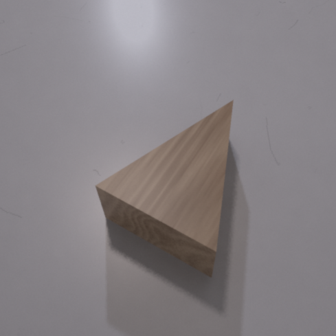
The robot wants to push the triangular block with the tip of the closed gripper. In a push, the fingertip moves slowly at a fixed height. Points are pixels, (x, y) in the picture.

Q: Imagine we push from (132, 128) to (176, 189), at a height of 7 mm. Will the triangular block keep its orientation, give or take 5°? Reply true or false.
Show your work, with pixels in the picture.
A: In the picture, it goes mostly down.
The center of mass is at (183, 189). Projected to the push's height, it's at (183, 198).
The push's line passes through the center of mass.
Pushing down, through the center of mass, slides it with almost no turn.
Answer: true
